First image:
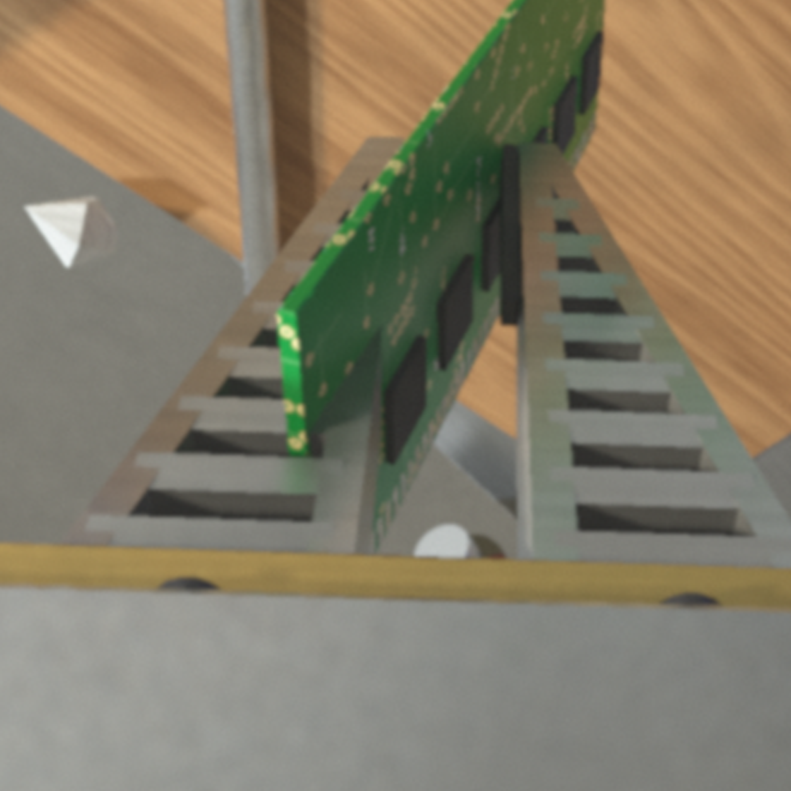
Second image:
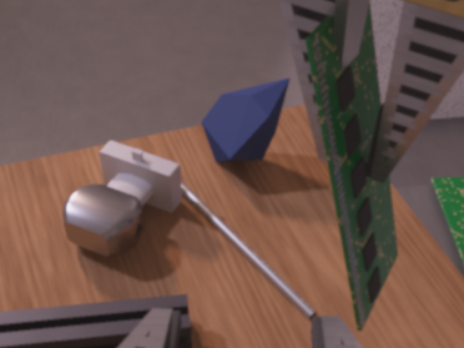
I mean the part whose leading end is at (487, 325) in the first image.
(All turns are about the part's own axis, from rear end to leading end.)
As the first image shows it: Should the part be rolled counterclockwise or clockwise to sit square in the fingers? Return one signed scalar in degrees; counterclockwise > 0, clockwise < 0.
18.8
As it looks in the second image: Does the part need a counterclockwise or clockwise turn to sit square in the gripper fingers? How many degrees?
Clockwise, 18.8°
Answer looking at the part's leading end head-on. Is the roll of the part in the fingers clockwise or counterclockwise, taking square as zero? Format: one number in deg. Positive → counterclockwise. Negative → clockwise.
18.8
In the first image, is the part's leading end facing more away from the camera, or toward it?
Away
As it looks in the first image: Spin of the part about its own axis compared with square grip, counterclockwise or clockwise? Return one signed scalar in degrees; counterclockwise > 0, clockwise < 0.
-18.8
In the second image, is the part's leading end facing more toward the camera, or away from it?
Toward
